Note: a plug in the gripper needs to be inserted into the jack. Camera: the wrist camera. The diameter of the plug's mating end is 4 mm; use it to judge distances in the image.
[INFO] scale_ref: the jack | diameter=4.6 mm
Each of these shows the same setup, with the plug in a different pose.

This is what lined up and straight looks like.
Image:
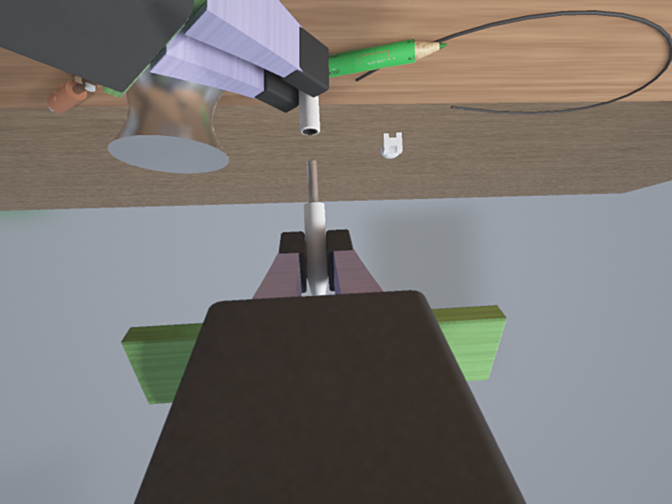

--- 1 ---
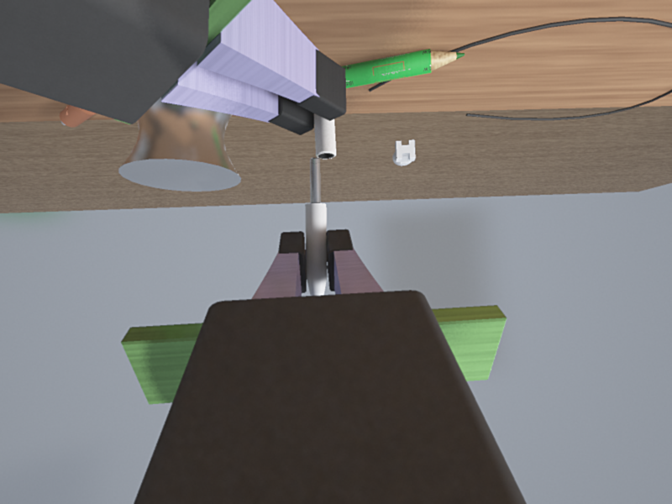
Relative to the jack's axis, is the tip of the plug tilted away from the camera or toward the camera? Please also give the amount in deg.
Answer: toward, 6°
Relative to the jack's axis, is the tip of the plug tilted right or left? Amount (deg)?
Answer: right, 2°
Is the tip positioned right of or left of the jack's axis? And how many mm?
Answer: left, 4 mm
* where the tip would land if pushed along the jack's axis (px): (314, 157)
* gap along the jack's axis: 0 mm

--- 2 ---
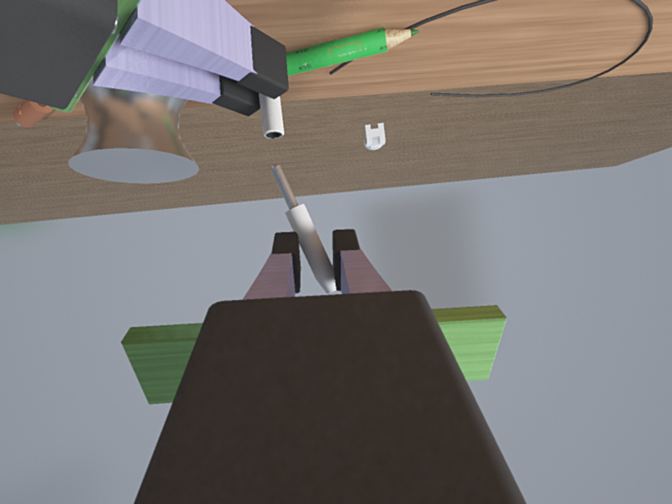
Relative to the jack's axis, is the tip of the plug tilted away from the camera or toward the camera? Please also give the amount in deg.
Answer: toward, 4°
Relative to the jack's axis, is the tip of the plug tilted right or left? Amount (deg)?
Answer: left, 18°
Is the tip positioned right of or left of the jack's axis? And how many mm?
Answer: left, 1 mm
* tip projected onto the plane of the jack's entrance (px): (271, 135)
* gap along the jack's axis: 12 mm

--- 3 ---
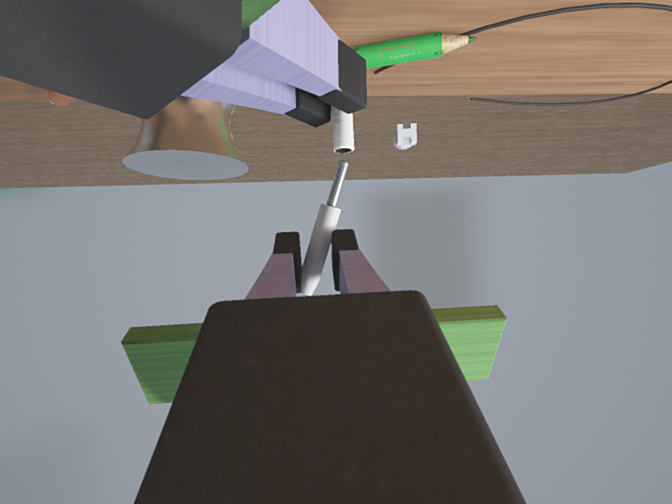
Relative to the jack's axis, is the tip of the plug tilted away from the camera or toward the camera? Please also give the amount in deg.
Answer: toward, 6°
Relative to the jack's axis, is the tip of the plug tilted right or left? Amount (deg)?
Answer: right, 20°
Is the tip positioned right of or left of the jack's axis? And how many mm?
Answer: 0 mm
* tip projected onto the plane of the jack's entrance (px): (343, 152)
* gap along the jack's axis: 3 mm

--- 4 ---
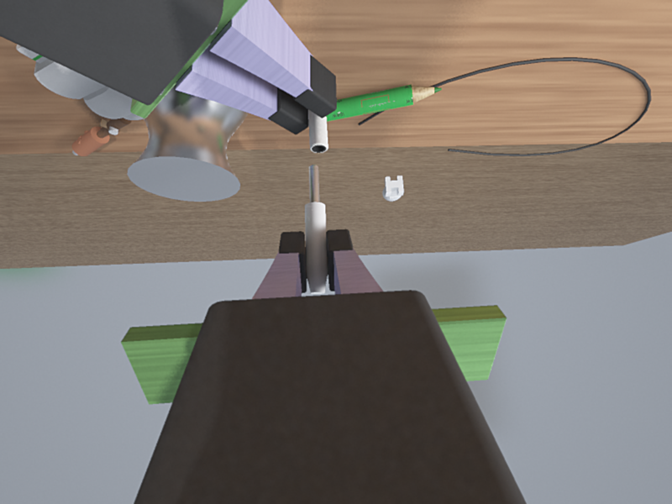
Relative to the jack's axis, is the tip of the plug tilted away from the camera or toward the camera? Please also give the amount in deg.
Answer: away, 1°
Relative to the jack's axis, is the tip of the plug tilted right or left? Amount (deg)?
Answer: right, 1°
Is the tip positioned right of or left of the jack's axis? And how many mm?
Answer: left, 3 mm
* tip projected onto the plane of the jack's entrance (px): (312, 146)
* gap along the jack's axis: 9 mm

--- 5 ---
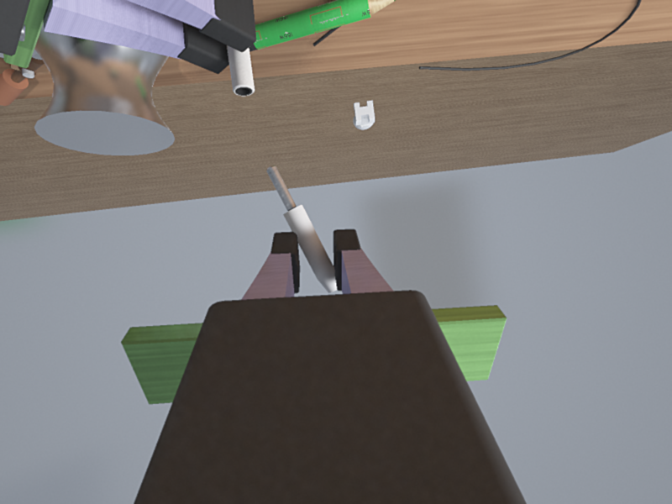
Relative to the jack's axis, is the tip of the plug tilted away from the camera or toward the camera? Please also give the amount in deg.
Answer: toward, 5°
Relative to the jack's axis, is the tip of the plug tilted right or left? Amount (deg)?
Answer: left, 20°
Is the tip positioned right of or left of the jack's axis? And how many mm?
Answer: right, 6 mm
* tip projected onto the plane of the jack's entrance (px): (260, 94)
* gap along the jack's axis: 28 mm

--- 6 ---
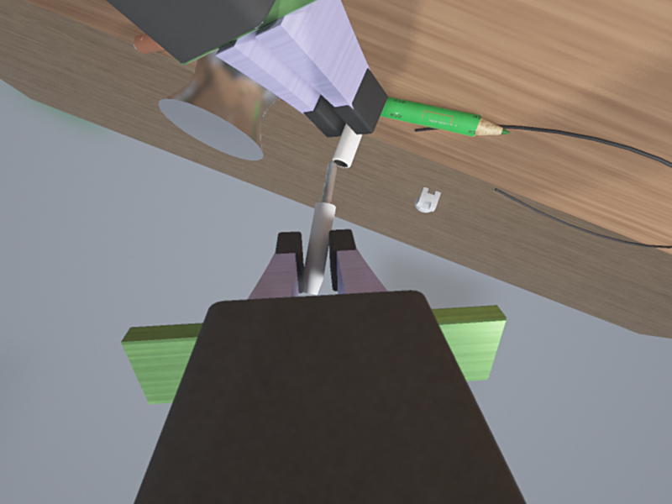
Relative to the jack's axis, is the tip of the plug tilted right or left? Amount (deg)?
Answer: left, 11°
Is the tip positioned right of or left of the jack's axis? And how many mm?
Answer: left, 3 mm
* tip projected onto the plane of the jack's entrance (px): (333, 160)
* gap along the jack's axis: 1 mm

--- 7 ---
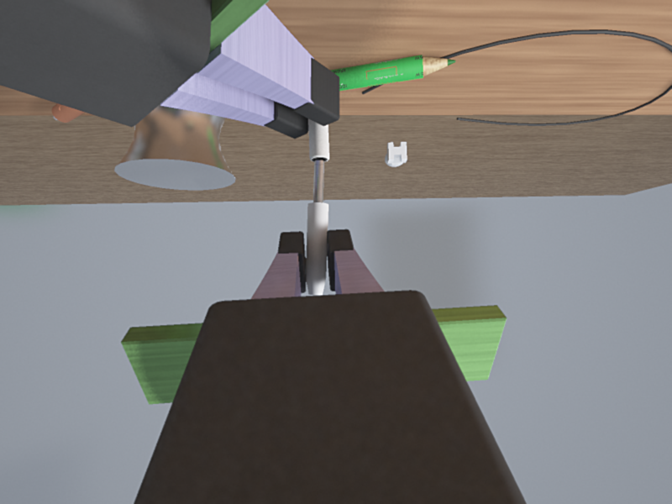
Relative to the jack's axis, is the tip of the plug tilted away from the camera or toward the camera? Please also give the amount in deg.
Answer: 0°
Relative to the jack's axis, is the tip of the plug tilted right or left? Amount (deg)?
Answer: right, 4°
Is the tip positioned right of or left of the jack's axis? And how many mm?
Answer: 0 mm
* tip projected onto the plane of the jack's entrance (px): (319, 159)
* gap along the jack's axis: 0 mm
